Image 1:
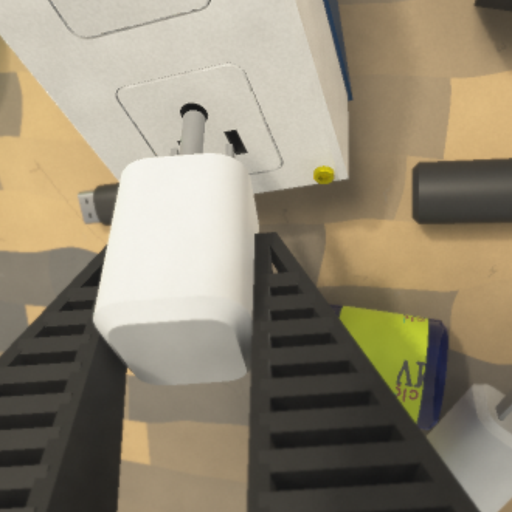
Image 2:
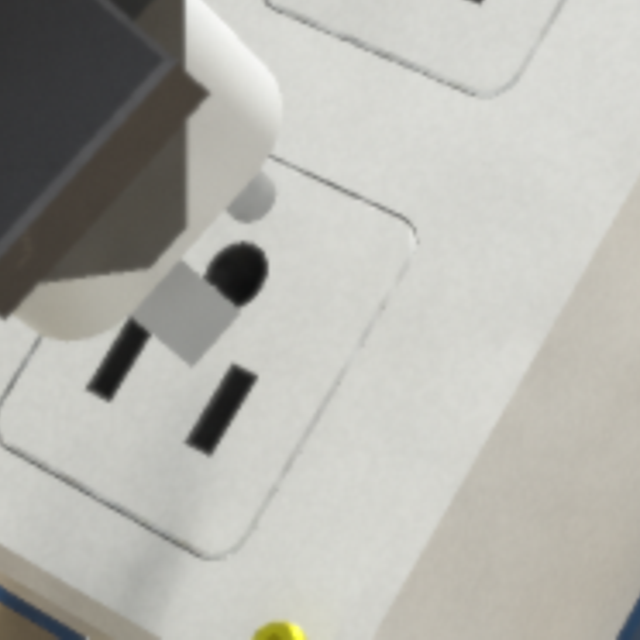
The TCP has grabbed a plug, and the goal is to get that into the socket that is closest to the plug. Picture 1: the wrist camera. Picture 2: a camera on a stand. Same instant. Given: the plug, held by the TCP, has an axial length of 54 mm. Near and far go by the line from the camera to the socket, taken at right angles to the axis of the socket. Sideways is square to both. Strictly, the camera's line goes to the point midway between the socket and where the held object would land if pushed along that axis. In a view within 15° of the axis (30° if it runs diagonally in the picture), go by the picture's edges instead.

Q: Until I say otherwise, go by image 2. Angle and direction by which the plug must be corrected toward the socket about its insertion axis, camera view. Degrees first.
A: 13° counterclockwise

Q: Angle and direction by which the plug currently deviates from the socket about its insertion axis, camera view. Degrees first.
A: 13° clockwise
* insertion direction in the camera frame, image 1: [0.05, -0.82, 0.56]
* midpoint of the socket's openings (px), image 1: (204, 132)
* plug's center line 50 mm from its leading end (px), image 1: (183, 334)
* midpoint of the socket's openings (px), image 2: (201, 332)
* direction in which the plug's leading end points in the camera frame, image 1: [-0.05, -0.81, 0.59]
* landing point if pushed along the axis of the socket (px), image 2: (255, 290)
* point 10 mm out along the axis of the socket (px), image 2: (144, 287)
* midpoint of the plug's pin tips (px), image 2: (208, 250)
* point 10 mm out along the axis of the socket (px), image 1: (198, 161)
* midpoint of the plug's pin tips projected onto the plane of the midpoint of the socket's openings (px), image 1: (205, 112)

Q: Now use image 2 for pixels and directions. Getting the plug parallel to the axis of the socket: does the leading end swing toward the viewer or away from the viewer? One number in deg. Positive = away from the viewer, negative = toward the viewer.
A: -6

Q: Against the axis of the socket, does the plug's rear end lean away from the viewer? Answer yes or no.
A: no
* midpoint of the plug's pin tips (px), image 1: (199, 138)

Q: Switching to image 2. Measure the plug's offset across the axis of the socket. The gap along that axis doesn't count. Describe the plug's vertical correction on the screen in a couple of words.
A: Move it down

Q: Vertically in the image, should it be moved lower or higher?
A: Lower

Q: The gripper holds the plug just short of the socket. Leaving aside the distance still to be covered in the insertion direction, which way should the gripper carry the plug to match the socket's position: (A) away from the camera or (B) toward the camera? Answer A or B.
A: A
